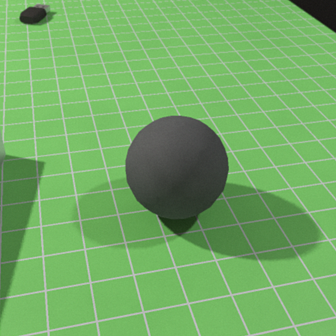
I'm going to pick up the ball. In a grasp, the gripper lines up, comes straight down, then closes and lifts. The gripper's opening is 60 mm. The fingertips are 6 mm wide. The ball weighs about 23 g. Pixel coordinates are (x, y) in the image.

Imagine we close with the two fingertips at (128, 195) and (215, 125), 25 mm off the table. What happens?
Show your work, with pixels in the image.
Way in: clear.
The fingers overlap it by 17 mm from their tips.
Width at the pads: 40 mm
Once gripped, the pads press on it about 10° from head-on.
Weight: about 23 g
Center of mass: (176, 167), 1 mm horizontally from the middle of where it's gripped
The pads can hold that.
Answer: It's held firmly, and lifts cleanly.
